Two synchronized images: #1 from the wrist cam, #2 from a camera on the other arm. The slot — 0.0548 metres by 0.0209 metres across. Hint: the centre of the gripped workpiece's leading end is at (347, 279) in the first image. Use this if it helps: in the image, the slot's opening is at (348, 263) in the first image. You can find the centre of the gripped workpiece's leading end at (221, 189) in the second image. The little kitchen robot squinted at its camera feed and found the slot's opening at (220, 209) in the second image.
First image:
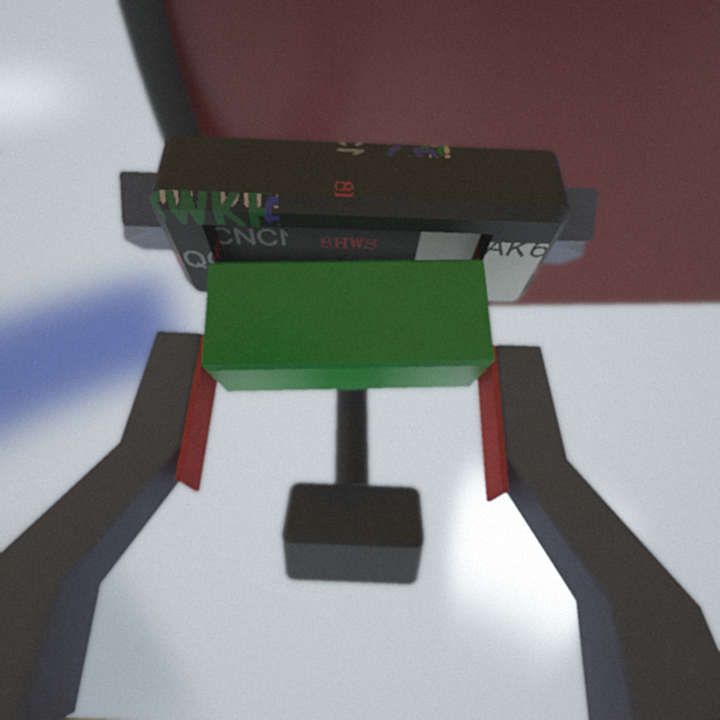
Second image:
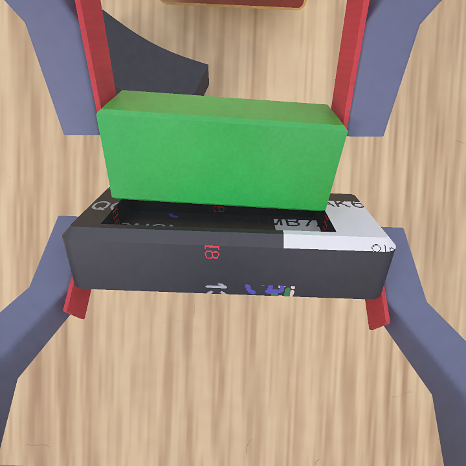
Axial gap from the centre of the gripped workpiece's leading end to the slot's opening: 4.9 mm
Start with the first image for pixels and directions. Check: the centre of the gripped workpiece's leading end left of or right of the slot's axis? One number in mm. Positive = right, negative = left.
-0.1
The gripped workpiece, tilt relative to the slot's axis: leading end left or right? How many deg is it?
Left, 2°
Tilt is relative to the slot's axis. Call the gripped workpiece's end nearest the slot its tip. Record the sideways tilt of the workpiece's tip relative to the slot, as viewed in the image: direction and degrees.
Left, 2°
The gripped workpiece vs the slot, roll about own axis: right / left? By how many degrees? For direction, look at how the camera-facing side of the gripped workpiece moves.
Left, 1°
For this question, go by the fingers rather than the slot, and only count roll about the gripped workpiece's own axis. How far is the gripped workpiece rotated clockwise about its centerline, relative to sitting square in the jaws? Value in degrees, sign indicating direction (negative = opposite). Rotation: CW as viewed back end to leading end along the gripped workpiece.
0
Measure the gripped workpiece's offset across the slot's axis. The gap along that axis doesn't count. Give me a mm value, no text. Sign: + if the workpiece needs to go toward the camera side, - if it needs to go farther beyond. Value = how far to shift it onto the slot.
-1.5
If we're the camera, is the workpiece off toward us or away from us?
toward us
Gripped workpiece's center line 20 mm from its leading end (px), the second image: (224, 109)
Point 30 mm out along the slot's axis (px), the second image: (222, 82)
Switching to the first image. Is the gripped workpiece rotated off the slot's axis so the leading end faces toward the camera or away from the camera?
Toward
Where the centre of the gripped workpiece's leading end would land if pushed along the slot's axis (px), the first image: (347, 259)
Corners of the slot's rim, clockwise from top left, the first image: (201, 224), (494, 234), (468, 295), (224, 288)
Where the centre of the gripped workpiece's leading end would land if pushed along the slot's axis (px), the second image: (220, 207)
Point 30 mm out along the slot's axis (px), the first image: (344, 399)
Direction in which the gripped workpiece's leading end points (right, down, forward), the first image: [-0.03, -0.95, 0.30]
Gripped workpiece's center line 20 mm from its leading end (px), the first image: (349, 375)
